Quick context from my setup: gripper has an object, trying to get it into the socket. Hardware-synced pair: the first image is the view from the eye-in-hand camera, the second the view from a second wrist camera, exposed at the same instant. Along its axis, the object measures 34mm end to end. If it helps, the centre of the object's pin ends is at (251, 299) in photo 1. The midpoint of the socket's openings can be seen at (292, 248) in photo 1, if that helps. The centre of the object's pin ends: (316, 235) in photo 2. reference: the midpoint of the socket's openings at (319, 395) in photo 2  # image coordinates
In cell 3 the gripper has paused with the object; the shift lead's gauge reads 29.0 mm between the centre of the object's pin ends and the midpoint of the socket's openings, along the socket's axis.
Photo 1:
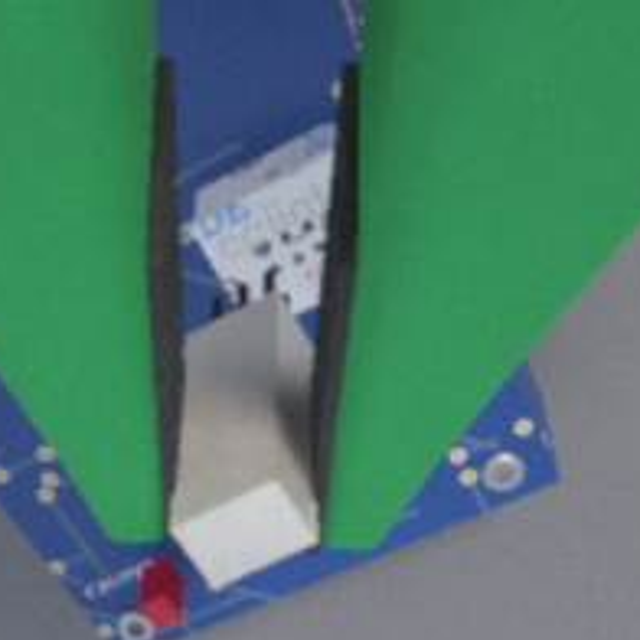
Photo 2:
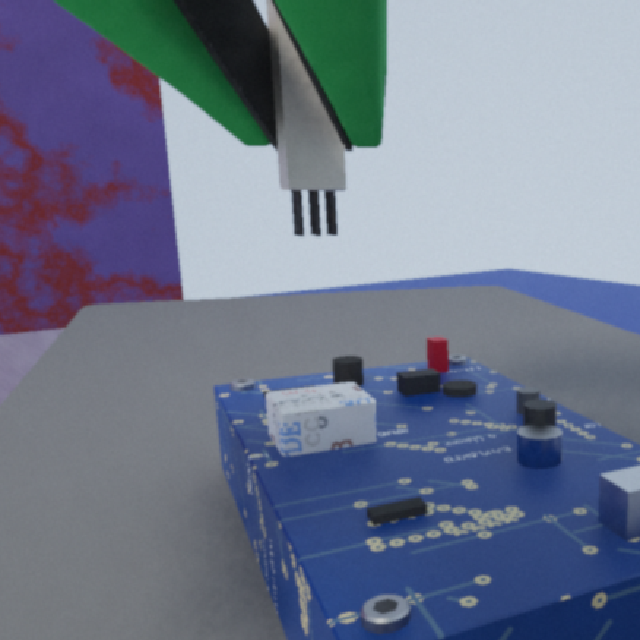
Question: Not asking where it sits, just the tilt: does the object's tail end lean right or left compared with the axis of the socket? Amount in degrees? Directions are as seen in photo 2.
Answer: 0°
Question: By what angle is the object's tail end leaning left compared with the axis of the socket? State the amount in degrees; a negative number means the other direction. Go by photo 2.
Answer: 0
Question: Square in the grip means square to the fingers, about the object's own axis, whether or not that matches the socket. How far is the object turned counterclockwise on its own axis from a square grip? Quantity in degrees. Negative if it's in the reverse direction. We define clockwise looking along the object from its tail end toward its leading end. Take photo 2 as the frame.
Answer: +32
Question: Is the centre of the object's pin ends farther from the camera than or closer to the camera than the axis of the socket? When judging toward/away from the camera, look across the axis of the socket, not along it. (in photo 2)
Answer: closer
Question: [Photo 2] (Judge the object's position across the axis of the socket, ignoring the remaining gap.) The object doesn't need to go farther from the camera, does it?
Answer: Yes, it does.
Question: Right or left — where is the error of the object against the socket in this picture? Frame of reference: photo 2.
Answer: Right
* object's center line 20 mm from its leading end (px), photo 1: (247, 427)
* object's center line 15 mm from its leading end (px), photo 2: (309, 134)
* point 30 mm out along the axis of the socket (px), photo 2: (308, 225)
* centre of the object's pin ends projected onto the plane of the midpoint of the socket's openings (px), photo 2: (327, 412)
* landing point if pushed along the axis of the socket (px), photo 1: (255, 155)
